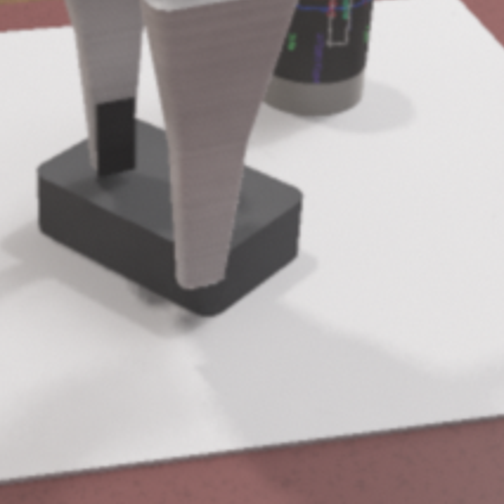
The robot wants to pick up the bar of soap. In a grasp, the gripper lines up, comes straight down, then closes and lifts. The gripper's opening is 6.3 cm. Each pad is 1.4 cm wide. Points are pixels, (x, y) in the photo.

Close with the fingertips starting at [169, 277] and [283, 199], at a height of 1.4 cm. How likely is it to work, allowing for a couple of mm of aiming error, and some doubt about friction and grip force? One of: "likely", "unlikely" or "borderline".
likely
